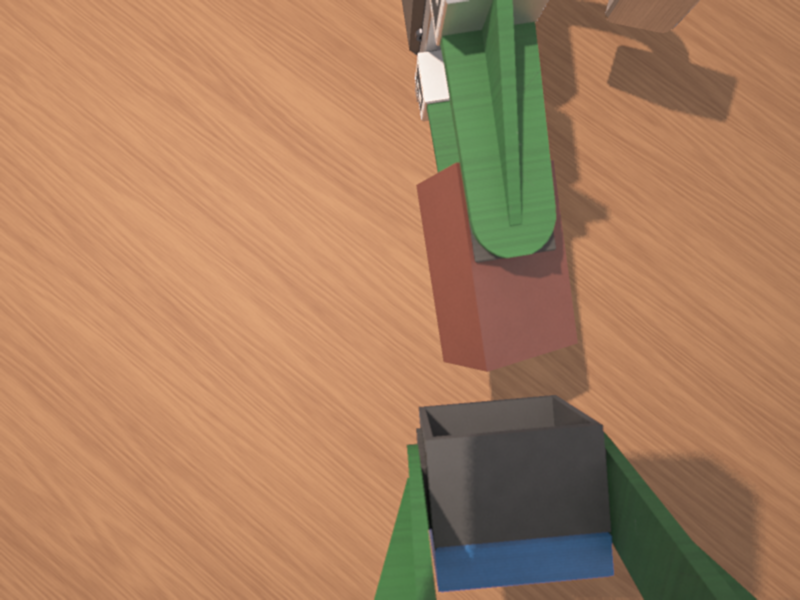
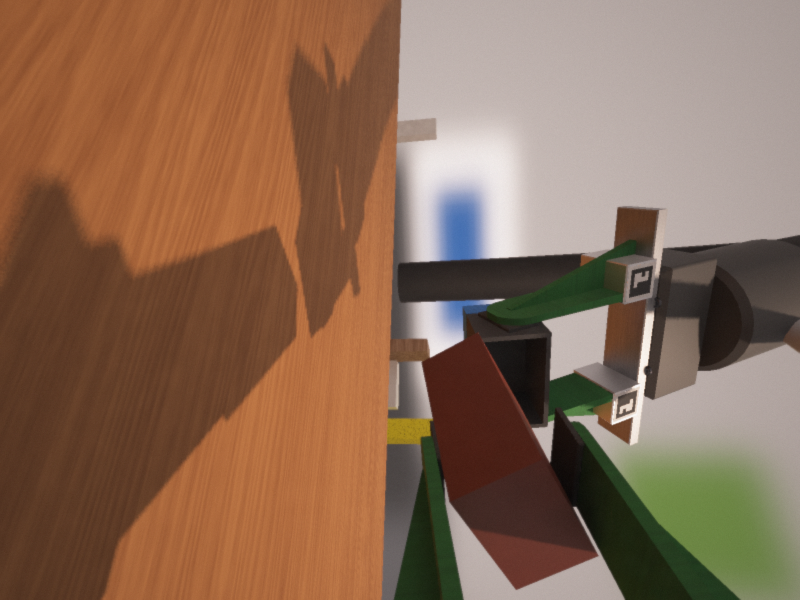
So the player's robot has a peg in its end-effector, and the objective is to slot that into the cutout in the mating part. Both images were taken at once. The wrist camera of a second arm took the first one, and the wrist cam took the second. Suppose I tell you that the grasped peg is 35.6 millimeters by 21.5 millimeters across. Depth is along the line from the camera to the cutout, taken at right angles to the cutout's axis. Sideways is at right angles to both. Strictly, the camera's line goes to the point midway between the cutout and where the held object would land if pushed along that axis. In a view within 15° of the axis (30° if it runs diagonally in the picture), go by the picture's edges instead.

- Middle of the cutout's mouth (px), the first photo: (499, 414)
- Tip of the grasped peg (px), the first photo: (509, 352)
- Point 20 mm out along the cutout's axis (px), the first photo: (493, 340)
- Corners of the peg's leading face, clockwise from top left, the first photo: (443, 362), (526, 338), (577, 343), (487, 371)
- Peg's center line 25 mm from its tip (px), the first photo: (498, 273)
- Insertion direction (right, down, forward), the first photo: [0.08, 1.00, 0.02]
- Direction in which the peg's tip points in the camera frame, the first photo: [0.16, 0.99, 0.06]
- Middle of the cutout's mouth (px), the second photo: (514, 384)
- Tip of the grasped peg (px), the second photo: (472, 385)
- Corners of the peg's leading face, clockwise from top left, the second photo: (421, 362), (477, 332), (520, 406), (467, 432)
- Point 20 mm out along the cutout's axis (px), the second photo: (530, 415)
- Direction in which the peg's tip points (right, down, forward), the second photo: [-0.06, -0.39, 0.92]
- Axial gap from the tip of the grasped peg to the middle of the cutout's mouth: 0.0130 m
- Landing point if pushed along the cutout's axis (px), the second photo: (466, 367)
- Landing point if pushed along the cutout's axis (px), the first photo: (512, 394)
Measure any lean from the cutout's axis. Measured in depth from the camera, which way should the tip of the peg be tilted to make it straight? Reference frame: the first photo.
Toward the camera
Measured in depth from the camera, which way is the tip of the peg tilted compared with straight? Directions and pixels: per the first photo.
Away from the camera
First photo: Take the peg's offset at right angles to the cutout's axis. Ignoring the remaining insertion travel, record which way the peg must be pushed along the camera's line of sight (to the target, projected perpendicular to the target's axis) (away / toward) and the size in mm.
Toward, 20.1 mm
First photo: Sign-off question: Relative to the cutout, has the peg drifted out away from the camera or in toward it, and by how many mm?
Out away from the camera, 20.1 mm
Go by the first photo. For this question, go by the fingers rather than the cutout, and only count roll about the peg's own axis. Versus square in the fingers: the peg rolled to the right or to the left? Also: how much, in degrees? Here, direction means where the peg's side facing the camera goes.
Right, 26°
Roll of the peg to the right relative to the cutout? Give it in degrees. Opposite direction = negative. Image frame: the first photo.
26
